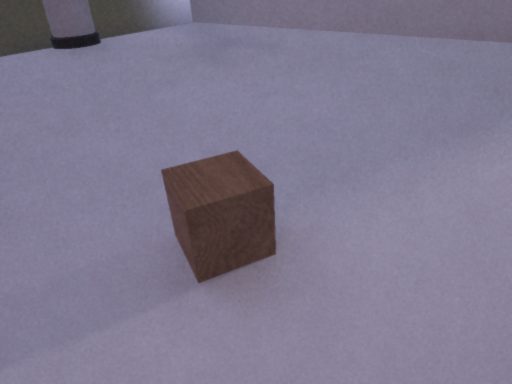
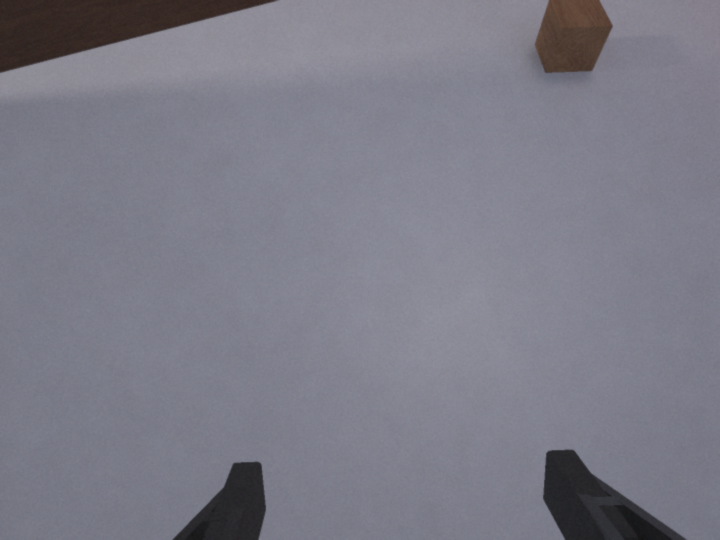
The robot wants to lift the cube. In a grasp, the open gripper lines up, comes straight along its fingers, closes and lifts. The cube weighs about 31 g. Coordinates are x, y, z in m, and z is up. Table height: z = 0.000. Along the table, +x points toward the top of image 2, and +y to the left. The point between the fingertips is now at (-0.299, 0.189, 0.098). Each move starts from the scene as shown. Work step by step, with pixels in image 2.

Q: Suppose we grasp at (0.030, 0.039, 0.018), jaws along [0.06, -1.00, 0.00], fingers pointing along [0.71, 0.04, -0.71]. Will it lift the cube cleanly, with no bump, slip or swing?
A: Open fingertips: (519, 38) and (618, 33)
Their height above the table: 0.018 m
Way in: clear.
The fingers overlap it by 0.028 m from their tips.
Width at the pads: 0.037 m
Once gripped, the pads press on it head-on.
Weight: about 31 g
Center of mass: (571, 35)
The pads can hold that.
Answer: Yes.

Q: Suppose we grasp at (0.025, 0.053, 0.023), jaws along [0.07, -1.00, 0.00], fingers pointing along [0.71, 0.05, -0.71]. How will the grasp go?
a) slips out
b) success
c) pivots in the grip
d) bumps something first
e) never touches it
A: Open fingertips: (504, 37) and (605, 31)
Their height above the table: 0.023 m
Way in: clear.
The fingers overlap it by 0.022 m from their tips.
Width at the pads: 0.037 m
Once gripped, the pads press on it head-on.
Weight: about 31 g
Center of mass: (571, 35)
The pads can hold that.
Answer: b

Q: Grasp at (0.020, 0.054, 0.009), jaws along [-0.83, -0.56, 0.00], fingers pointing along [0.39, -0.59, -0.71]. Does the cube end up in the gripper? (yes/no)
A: Open fingertips: (514, 31) and (587, 81)
Their height above the table: 0.009 m
Way in: clear.
The fingers overlap it by 0.017 m from their tips.
They only catch its edge, so the first finger pushes it aside.
Answer: no
